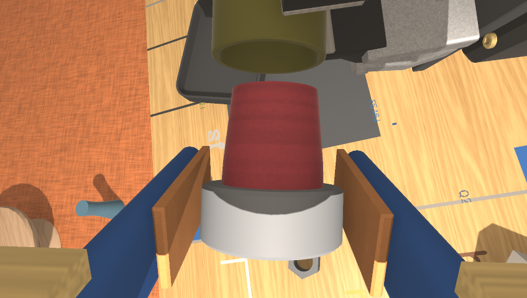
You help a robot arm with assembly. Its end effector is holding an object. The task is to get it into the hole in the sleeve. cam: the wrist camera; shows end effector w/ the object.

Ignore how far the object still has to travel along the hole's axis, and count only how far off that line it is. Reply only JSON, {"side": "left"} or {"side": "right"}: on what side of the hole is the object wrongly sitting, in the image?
{"side": "right"}
